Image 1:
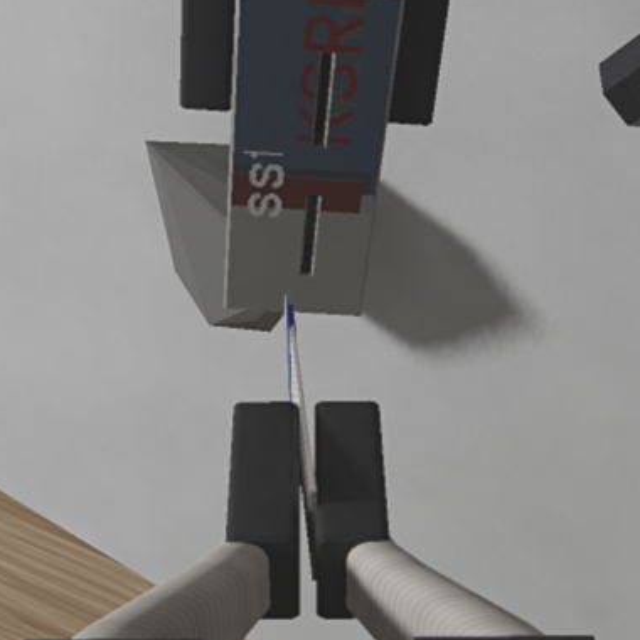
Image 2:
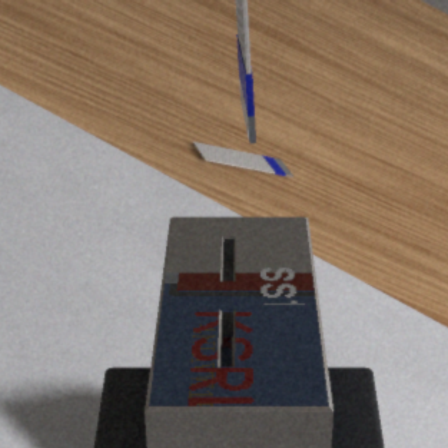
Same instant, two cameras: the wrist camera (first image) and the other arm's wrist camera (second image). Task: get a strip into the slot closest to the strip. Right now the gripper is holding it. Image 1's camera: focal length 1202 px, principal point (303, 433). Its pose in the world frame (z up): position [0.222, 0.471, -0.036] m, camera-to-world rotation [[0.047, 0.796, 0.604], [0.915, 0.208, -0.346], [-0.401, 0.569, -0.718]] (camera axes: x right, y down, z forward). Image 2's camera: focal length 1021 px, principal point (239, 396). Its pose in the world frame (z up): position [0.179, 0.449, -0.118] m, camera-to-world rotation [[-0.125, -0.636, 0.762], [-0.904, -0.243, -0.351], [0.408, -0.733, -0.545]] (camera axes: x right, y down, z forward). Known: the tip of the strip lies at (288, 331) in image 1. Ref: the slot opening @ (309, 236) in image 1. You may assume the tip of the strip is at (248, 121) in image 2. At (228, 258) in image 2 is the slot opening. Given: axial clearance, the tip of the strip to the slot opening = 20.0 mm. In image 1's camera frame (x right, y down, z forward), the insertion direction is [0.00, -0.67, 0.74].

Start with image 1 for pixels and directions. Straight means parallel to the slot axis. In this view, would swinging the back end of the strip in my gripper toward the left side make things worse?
No
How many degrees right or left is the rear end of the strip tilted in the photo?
4° right.
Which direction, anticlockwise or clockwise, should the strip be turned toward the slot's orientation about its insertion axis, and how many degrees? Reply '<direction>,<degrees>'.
clockwise,5
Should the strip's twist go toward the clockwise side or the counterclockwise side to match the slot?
clockwise
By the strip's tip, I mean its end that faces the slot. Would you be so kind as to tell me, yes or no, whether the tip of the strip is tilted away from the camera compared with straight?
Yes
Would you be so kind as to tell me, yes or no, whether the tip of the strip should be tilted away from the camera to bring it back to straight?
No
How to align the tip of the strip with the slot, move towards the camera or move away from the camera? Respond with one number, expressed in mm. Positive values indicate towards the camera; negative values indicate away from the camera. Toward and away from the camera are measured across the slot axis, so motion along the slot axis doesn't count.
+3
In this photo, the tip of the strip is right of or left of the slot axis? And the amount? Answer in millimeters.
3 mm left
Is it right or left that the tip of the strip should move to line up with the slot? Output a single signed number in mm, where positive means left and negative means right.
-3
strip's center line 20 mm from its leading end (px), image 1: (298, 410)
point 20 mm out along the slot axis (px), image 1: (310, 314)
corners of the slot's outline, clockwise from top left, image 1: (308, 196), (318, 197), (311, 275), (301, 274)
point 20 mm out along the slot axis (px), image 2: (227, 129)
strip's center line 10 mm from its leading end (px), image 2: (244, 53)
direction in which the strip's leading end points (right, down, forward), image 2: [0.06, 0.75, 0.66]
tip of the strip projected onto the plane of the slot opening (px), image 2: (247, 248)
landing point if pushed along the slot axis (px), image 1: (289, 253)
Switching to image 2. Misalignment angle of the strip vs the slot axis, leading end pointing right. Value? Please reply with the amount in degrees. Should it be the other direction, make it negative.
+4
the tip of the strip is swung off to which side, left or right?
right
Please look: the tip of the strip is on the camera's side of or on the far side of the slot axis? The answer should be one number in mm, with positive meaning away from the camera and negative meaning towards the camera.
+3
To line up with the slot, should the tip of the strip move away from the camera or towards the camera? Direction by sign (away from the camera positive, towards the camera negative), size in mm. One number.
-3
